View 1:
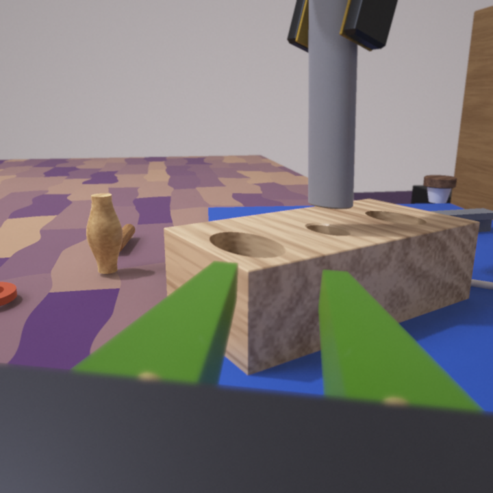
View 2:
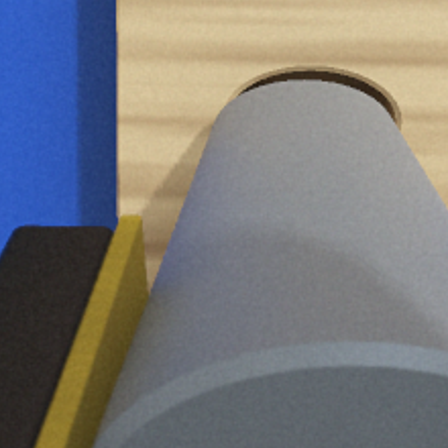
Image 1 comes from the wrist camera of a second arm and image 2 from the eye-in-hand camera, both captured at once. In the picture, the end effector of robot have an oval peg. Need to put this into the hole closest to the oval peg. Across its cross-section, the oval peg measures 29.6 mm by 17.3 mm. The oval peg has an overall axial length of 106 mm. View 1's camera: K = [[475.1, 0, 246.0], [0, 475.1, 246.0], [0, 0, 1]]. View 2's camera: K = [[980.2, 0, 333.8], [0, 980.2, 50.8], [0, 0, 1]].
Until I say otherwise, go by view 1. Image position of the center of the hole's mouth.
[328, 229]
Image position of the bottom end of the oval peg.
[329, 205]
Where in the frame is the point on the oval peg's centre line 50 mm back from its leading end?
[331, 108]
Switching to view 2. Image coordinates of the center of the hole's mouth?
[311, 120]
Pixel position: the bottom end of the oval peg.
[303, 131]
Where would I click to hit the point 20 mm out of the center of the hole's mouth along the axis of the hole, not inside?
[310, 144]
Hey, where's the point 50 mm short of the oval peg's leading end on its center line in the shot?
[313, 217]
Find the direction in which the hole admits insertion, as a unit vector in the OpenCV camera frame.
[-0.01, -0.12, 0.99]
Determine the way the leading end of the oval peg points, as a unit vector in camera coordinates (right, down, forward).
[-0.05, -0.11, 0.99]
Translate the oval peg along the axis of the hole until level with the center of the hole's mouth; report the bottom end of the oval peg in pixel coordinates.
[304, 116]
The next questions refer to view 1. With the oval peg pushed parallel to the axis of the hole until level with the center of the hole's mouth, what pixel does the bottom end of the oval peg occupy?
[328, 229]
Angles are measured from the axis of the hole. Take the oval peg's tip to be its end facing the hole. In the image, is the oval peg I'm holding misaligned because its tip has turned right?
Yes
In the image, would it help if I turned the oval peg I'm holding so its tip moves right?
No
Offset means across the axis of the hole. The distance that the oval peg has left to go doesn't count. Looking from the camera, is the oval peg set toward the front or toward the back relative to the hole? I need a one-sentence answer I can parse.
It is set toward the front.
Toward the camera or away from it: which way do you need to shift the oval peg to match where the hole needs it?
Away
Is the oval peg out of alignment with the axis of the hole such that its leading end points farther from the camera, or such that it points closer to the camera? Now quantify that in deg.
Closer, 1°
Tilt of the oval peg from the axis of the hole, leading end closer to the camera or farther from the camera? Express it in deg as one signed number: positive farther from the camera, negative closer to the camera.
-1
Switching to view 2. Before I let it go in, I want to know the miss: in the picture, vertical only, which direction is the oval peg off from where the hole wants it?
Up
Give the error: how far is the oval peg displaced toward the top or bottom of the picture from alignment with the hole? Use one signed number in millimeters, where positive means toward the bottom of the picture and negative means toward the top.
-0.8 mm
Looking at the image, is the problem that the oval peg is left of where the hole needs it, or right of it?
It's left of it.
